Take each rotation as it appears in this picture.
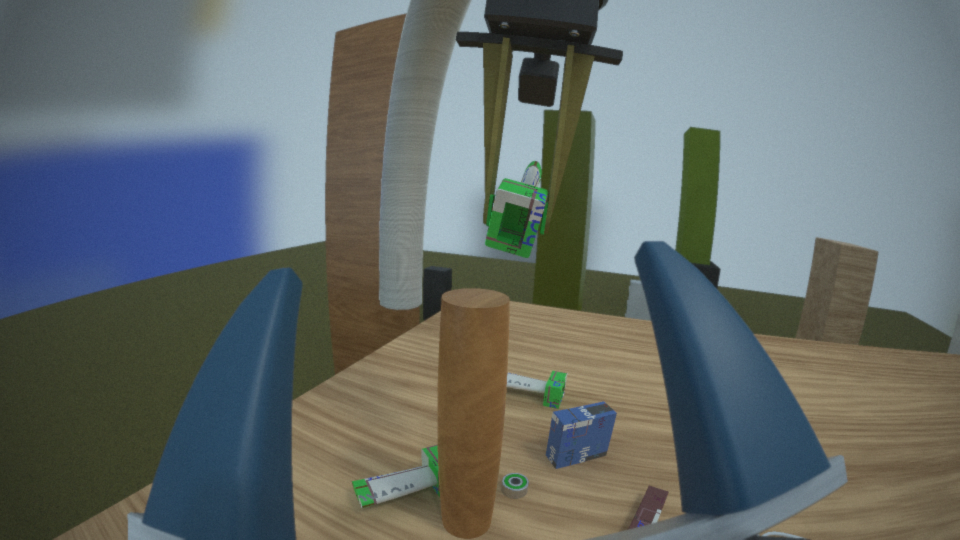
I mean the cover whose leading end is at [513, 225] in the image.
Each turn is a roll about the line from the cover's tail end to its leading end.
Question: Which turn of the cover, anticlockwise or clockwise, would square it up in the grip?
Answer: anticlockwise

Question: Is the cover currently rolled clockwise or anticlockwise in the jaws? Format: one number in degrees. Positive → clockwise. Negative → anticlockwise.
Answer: 7
